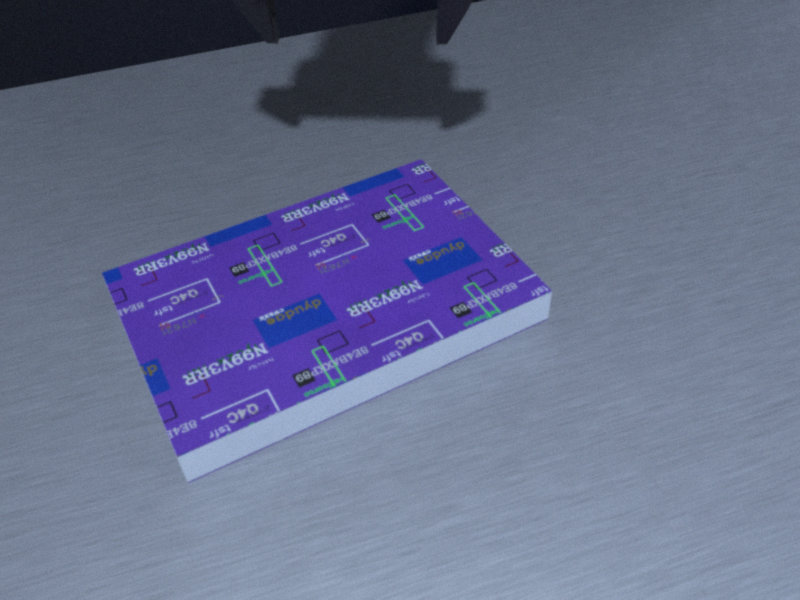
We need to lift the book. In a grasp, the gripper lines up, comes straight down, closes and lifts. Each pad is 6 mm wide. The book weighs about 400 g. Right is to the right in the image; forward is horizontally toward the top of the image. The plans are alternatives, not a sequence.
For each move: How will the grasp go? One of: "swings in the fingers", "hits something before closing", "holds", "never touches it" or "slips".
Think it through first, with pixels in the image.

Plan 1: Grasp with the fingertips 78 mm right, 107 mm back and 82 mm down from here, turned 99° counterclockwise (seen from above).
Open fingertips: (498, 230) and (527, 347)
Their height above the table: 8 mm
Way in: clear.
The fingers overlap it by 13 mm from their tips.
They meet a corner or a slope.
That's too steep for friction to hold.
Answer: slips

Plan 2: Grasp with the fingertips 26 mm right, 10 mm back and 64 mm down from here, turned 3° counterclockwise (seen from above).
Open fingertips: (336, 151) and (482, 149)
Their height above the table: 25 mm
Way in: clear.
Between the pads: nothing. They close 10 mm short of it.
Answer: never touches it
